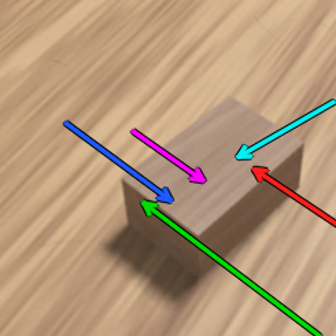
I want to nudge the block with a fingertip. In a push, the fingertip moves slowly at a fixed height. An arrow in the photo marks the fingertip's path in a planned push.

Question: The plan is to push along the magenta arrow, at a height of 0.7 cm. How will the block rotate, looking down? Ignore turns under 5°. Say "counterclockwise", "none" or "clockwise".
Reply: none
